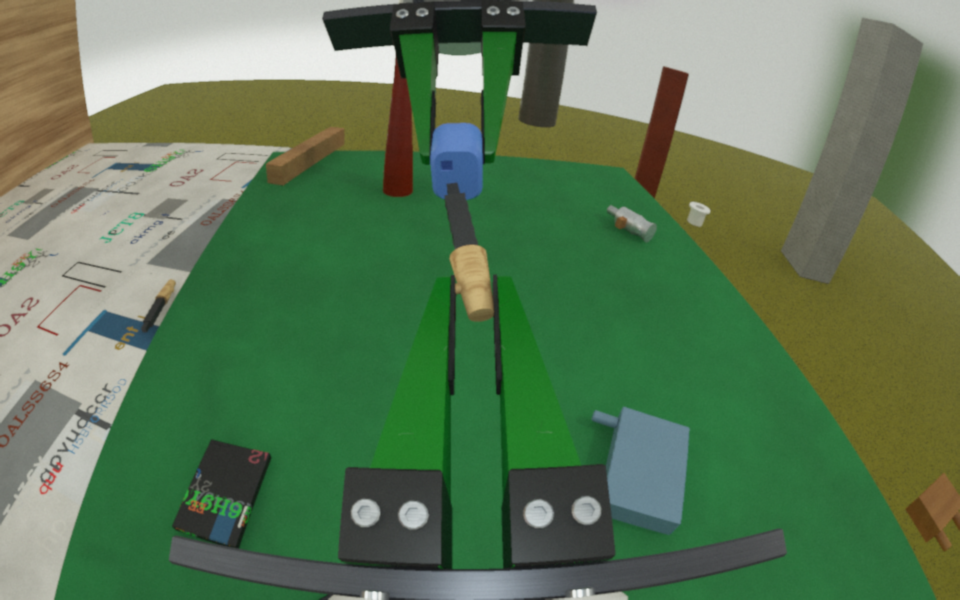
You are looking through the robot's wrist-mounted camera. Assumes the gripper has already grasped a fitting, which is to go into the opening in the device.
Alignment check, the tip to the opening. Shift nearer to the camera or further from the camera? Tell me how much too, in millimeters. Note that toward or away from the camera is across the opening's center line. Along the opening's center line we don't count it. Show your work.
Tip at (452, 187), opening at (446, 165)
Gap along the axis ≈ 11.9 mm
Pushed straight in, it lands at (453, 165)
Its miss has a component of 0.6 px nearer to the camera
Scale that way ≈ 2.35 px/mm
Offset = 0.6 / 2.35 = 0.3 mm
Final answer: 0.3 mm further
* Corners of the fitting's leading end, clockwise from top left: (446, 183), (457, 182), (457, 190), (447, 192)
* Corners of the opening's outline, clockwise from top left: (440, 161), (452, 161), (452, 170), (441, 170)
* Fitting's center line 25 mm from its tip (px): (464, 241)
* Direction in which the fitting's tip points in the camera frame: [-0.18, -0.79, 0.59]
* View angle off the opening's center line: 36°
